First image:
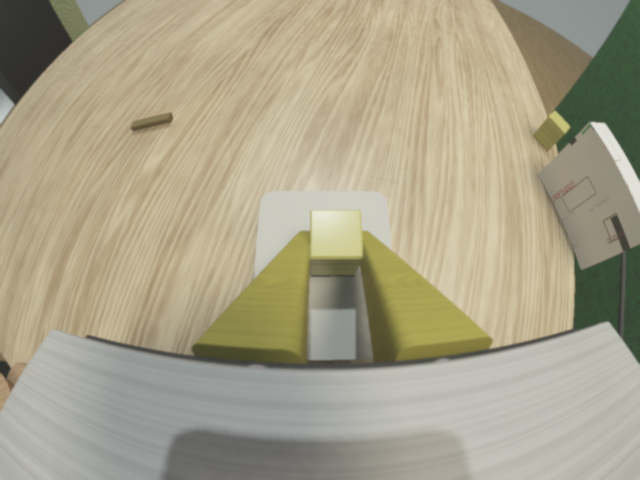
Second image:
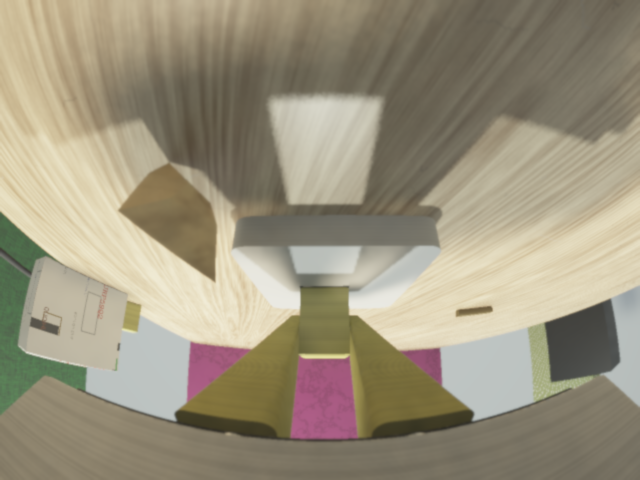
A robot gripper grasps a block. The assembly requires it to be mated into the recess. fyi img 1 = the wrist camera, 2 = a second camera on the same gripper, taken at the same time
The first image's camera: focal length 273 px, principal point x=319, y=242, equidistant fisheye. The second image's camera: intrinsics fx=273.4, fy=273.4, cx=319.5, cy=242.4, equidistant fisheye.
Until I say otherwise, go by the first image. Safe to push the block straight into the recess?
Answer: Yes. It's lined up and straight, so slide it straight in.
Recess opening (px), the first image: x=332, y=255
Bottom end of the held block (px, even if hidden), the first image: x=332, y=255
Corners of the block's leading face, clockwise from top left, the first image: x=313, y=236, x=351, y=237, x=352, y=273, x=313, y=274
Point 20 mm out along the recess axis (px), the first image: x=335, y=240
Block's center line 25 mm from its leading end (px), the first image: x=335, y=235
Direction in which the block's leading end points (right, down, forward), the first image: [0.00, 0.34, 0.94]
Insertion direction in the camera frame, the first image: [0.00, 0.34, 0.94]
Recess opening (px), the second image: x=324, y=292
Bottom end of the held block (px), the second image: x=324, y=293
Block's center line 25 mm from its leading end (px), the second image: x=324, y=351
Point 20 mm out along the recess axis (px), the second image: x=324, y=338
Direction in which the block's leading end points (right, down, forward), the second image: [0.01, -0.90, 0.44]
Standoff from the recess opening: 0.2 mm
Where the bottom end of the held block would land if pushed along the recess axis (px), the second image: x=324, y=292
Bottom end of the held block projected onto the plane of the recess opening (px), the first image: x=332, y=255
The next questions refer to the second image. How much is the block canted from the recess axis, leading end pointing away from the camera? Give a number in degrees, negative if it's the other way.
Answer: 0
